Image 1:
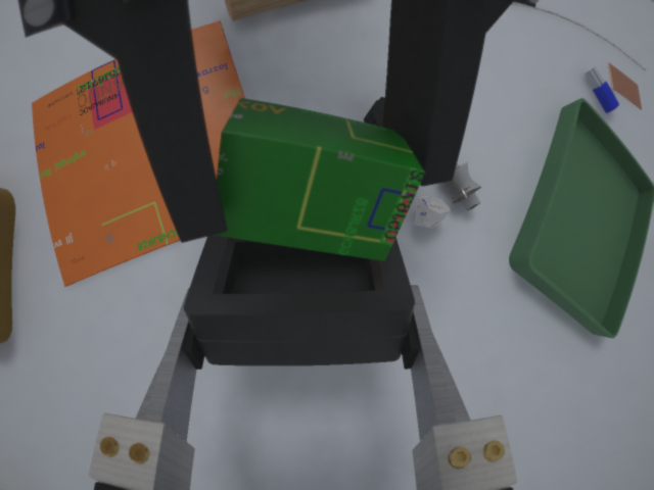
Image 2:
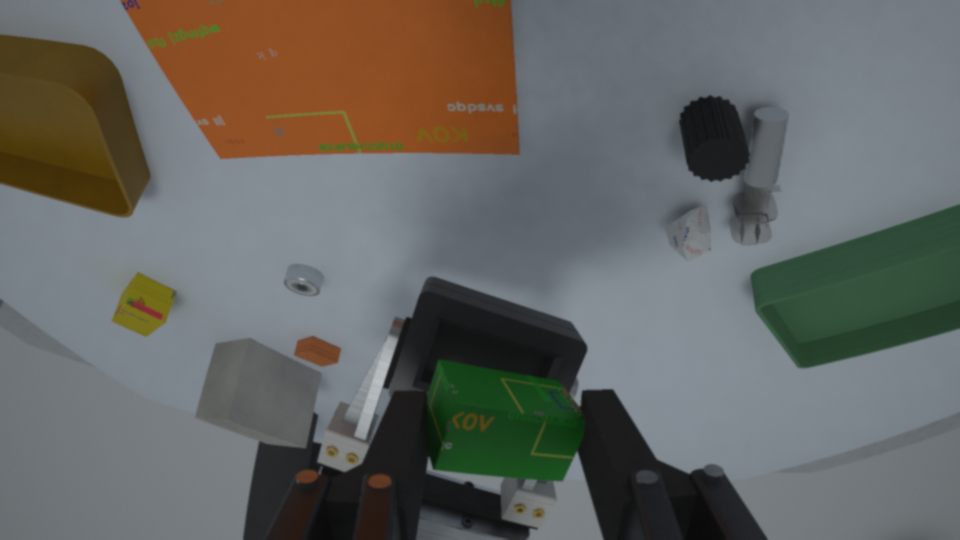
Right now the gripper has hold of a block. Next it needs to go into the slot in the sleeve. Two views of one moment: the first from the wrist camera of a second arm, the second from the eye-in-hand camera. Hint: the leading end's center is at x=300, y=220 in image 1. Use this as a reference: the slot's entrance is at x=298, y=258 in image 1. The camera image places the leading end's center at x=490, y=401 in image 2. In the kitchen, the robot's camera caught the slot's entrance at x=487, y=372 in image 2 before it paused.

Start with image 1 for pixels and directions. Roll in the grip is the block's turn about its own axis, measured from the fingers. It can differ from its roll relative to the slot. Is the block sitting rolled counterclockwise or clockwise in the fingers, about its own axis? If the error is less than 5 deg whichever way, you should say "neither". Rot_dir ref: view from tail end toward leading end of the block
Clockwise
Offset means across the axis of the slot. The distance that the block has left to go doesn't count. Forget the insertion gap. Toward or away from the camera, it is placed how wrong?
Too much toward the camera
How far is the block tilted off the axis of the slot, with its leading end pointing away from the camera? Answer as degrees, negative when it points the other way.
2
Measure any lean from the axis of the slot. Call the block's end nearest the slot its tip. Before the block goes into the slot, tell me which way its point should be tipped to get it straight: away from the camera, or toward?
Toward
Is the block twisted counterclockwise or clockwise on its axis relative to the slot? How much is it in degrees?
1 deg counterclockwise
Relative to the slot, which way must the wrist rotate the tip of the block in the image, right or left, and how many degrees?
Right, 14 degrees
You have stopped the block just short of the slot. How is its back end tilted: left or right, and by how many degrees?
Right, 14°
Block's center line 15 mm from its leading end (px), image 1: x=315, y=166
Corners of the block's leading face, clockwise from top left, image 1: x=228, y=185, x=370, y=210, x=384, y=262, x=212, y=235
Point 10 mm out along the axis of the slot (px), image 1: x=296, y=229
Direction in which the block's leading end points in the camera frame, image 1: [-0.25, 0.75, 0.61]
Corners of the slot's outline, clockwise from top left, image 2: x=439, y=323, x=555, y=360, x=532, y=417, x=419, y=383
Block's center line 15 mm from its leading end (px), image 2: x=504, y=427
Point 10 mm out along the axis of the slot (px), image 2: x=488, y=384
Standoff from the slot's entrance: 1.47 cm
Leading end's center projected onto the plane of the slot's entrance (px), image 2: x=488, y=381
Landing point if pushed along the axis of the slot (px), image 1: x=303, y=266
